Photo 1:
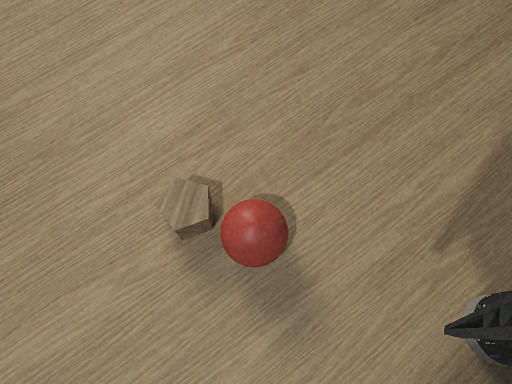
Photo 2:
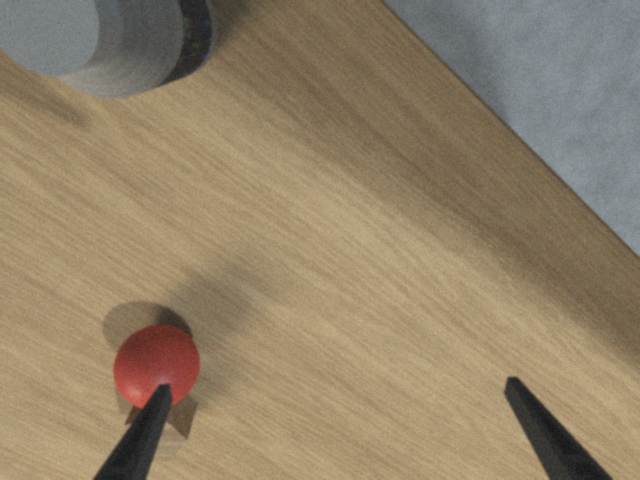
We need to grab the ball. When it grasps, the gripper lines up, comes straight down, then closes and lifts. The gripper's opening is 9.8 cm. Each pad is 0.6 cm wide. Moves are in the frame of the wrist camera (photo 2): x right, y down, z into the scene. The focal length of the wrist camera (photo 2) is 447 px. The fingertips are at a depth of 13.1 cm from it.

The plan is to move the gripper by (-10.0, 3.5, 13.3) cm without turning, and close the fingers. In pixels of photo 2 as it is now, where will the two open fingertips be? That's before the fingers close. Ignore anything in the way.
(77, 374) and (244, 370)

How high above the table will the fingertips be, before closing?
3.0 cm

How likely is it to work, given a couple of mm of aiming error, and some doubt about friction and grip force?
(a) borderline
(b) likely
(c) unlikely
b
